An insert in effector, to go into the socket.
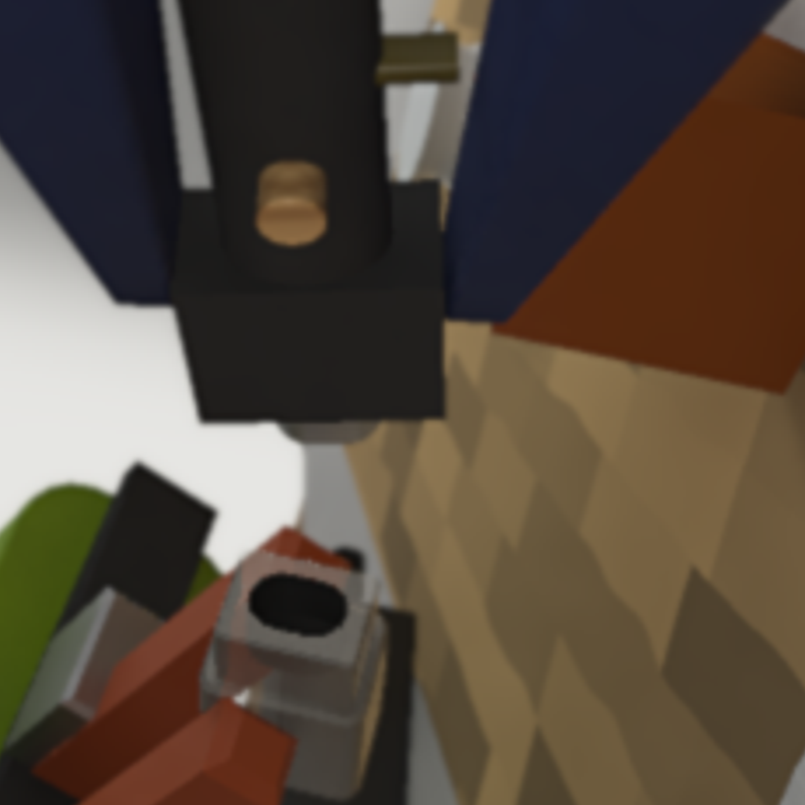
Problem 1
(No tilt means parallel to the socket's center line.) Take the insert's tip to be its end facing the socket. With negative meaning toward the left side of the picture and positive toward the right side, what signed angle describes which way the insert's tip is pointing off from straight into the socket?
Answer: +6°
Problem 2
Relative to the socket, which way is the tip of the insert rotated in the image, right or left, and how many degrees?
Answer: Right, 6 degrees
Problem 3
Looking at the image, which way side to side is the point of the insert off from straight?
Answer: Right
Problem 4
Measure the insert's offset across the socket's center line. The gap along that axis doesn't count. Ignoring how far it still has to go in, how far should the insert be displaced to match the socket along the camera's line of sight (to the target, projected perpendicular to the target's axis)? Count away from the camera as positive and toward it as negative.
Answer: +6 mm
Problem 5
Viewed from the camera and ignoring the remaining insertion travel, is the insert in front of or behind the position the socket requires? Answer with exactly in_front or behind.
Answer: in_front
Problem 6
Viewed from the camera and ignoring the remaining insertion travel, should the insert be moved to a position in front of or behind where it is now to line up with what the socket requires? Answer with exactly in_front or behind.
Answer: behind
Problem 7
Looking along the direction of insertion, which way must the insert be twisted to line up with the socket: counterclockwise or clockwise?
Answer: clockwise
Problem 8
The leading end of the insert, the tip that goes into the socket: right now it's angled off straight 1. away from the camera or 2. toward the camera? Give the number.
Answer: 1
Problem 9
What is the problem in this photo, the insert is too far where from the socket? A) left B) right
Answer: B
